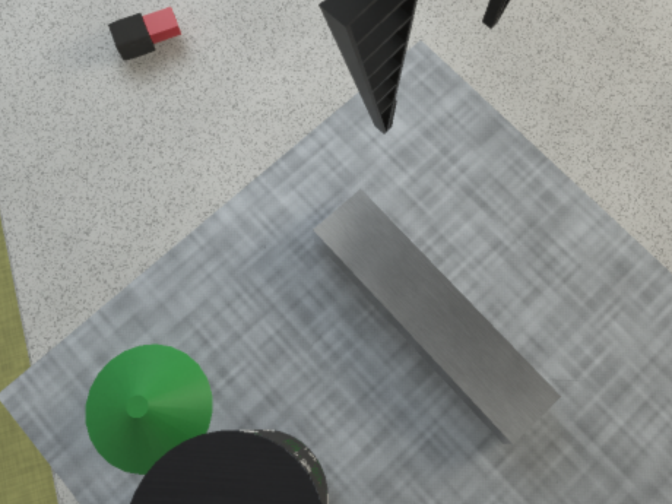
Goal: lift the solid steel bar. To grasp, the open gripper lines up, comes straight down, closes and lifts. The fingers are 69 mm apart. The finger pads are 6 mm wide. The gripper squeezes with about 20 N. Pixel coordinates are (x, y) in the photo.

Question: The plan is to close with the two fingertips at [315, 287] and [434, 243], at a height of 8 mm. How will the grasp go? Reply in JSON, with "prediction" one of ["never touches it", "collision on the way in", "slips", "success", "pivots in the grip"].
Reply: {"prediction": "pivots in the grip"}
